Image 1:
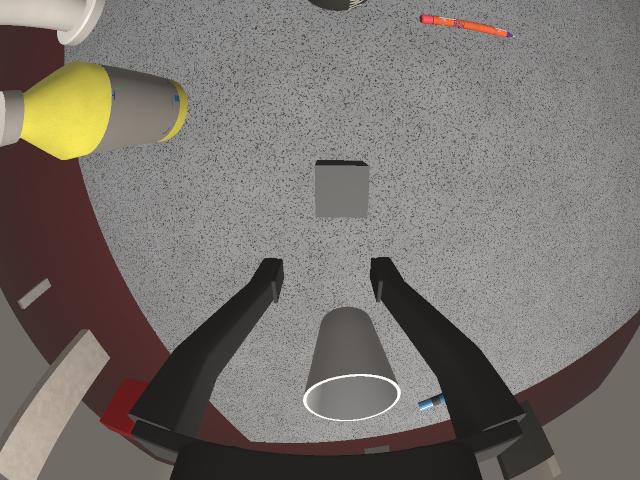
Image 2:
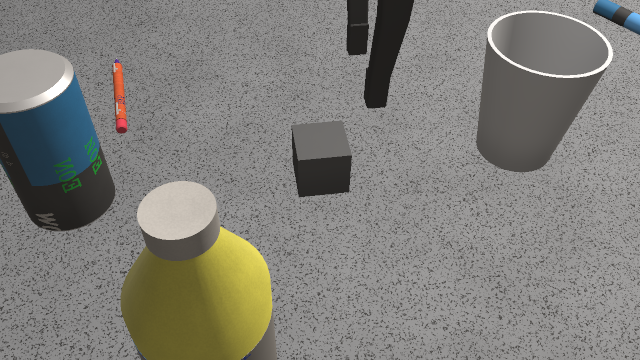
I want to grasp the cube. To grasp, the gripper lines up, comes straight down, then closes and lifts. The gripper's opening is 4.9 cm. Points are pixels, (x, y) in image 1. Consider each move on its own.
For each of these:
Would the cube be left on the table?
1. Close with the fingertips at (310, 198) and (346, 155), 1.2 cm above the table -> Yes
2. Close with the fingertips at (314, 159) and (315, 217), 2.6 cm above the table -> No
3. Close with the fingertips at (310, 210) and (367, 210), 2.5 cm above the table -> No
